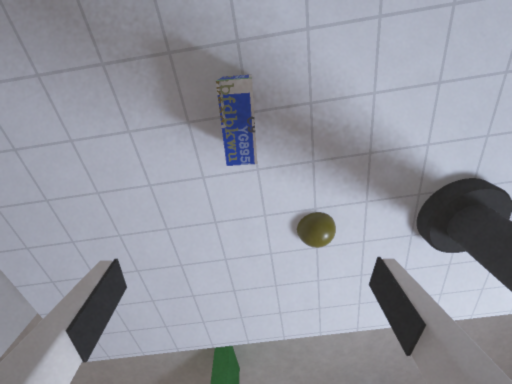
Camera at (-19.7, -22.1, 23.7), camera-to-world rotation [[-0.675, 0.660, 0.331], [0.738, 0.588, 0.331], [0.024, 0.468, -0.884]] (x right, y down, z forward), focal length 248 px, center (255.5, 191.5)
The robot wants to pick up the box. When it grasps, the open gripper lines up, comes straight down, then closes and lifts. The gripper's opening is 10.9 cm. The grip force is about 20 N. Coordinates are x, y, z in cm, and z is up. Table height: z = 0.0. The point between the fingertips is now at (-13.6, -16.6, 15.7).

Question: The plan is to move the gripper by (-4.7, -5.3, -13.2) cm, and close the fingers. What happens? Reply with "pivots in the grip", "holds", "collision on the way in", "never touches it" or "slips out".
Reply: holds

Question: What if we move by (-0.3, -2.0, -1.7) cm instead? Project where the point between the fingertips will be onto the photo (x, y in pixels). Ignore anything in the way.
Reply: (222, 220)

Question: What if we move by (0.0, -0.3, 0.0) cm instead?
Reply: (243, 268)

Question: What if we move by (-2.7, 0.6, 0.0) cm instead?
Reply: (304, 243)

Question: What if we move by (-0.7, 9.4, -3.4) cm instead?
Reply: (360, 294)

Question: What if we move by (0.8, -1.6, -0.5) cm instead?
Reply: (210, 255)

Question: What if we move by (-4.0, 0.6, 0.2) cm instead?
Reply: (330, 225)

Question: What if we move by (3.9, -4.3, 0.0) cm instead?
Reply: (115, 274)
